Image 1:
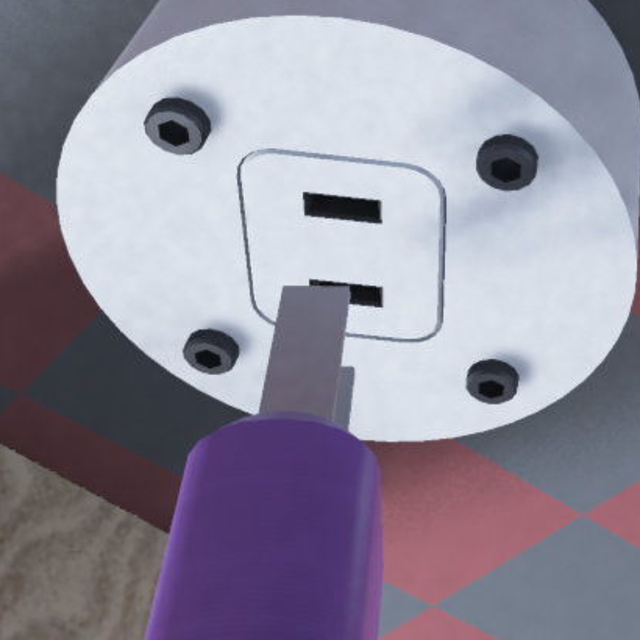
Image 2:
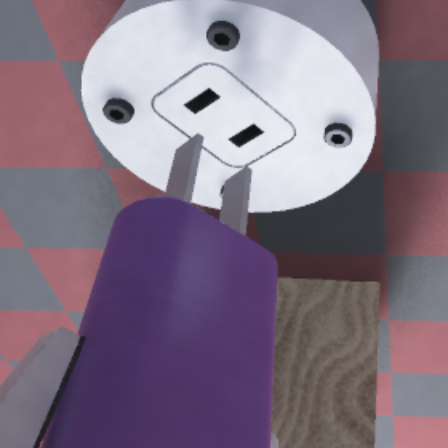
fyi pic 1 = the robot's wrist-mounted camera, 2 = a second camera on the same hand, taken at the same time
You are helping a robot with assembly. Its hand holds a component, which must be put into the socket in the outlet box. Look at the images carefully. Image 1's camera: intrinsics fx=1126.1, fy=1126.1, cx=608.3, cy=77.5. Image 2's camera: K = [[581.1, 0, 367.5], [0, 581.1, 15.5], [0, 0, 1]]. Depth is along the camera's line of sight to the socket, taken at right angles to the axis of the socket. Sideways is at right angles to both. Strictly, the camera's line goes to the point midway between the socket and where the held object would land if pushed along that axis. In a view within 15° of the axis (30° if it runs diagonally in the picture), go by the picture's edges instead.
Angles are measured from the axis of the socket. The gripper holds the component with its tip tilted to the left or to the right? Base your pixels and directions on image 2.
The tip is tilted to the left.
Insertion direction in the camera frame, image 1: [0.05, -0.58, 0.82]
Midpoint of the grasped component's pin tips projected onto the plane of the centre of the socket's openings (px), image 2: (227, 121)
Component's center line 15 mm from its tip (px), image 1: (300, 464)
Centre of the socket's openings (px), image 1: (344, 252)
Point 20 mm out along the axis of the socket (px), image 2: (197, 196)
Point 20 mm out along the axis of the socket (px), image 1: (293, 403)
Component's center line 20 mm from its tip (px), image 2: (200, 246)
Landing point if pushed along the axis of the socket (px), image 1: (345, 258)
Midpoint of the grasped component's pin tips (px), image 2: (215, 158)
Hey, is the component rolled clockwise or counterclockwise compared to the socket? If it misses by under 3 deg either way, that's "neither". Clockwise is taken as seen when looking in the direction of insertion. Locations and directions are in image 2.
neither
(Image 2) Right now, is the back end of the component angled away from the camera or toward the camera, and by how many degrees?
Toward the camera, 4 degrees
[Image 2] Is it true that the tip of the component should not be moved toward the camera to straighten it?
No
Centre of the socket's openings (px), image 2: (224, 118)
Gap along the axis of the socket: 10.2 mm
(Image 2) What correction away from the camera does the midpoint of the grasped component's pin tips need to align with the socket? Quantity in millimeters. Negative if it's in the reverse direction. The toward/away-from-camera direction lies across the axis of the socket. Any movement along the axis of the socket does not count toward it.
-0.4
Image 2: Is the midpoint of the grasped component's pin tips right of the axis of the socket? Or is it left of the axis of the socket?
Right
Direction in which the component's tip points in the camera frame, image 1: [-0.07, -0.64, 0.77]
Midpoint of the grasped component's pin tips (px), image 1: (320, 329)
